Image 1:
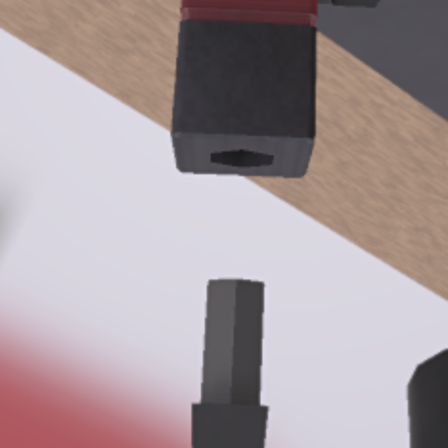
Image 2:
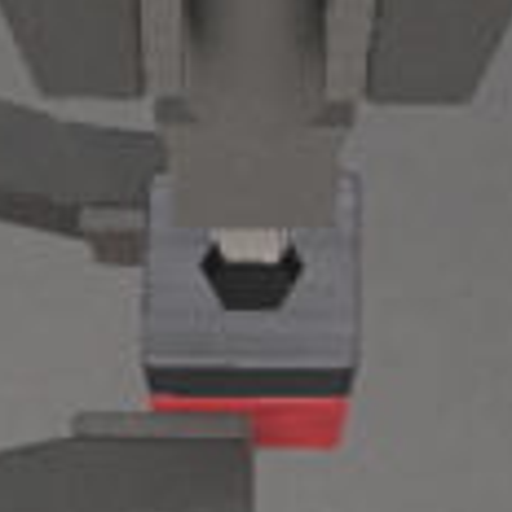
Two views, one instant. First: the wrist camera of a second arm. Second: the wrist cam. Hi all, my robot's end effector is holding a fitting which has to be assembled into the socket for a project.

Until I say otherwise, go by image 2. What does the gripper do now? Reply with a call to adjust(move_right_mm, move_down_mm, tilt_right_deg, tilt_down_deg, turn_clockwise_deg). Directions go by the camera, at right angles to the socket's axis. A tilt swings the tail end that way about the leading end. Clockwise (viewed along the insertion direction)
adjust(0.0, 0.0, 0, 0, 0)
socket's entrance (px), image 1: [242, 158]
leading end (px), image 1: [236, 282]
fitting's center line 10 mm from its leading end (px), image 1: [231, 384]
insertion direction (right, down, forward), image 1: [0.03, -0.91, 0.42]
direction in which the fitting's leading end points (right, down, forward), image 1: [0.03, -0.91, 0.42]
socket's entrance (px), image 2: [252, 266]
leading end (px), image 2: [252, 221]
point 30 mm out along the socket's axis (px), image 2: [254, 154]
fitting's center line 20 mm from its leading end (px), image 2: [254, 139]
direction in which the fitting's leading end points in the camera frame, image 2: [-0.04, 0.33, 0.94]
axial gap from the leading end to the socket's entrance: 13.3 mm
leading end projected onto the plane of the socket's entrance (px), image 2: [252, 266]
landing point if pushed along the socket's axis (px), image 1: [242, 158]
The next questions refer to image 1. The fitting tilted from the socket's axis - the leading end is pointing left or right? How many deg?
0°
